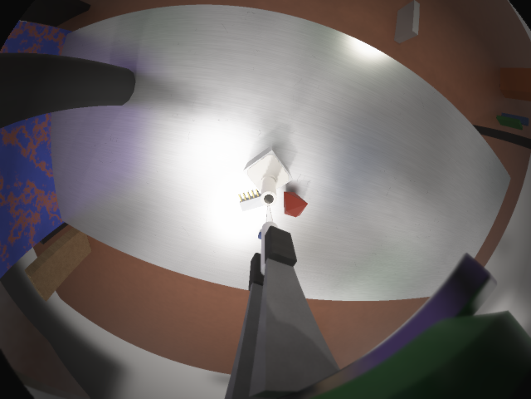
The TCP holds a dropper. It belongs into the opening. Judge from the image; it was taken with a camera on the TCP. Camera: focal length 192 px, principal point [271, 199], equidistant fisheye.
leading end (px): [268, 203]
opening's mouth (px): [268, 199]
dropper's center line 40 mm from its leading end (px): [269, 219]
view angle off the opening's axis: 23°
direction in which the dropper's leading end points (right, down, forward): [-0.04, -0.35, 0.94]
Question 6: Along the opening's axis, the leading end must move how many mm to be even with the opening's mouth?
Unclear at this size: roughly 2 to 24 mm. A closer look would help.
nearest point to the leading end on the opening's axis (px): [268, 203]
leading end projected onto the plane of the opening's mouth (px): [268, 198]
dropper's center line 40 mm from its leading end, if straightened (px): [268, 221]
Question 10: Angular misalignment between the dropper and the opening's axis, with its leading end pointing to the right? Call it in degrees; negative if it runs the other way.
-1
